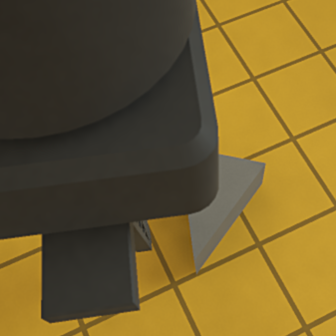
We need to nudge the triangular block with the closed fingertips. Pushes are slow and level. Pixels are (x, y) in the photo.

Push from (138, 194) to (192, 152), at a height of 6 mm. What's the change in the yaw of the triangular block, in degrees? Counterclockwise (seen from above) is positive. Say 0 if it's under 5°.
-19
